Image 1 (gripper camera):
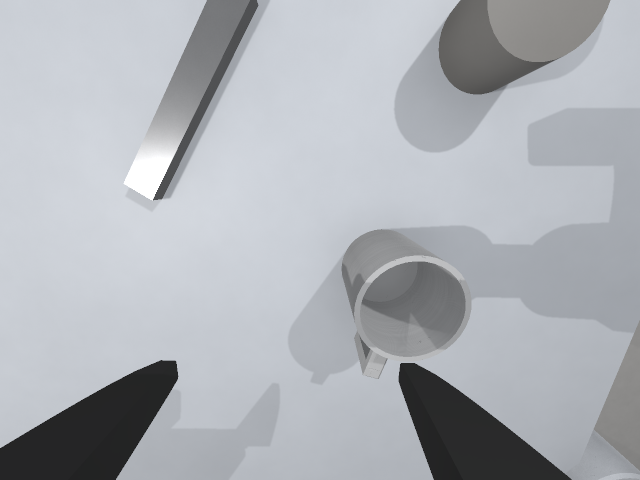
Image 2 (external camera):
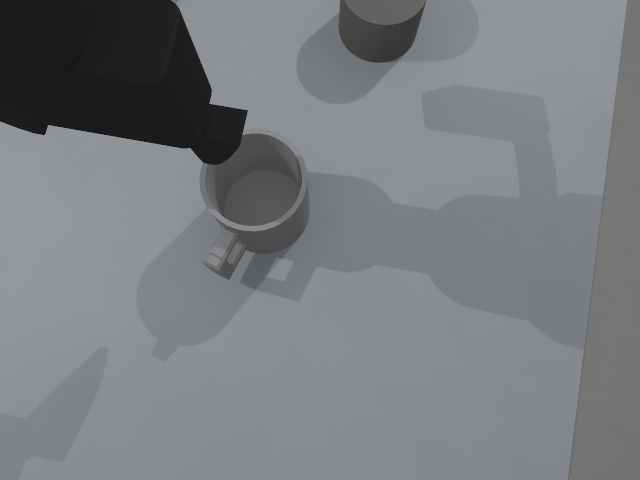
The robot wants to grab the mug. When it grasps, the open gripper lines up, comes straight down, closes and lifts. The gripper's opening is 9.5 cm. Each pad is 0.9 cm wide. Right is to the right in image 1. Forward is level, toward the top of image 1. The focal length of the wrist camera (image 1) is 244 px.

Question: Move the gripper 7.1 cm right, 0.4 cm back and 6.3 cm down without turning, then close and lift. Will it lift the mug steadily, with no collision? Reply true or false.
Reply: true

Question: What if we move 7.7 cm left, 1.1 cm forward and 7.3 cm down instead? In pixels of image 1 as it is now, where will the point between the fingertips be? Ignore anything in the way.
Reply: (190, 279)

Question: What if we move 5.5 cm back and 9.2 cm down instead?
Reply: (302, 343)
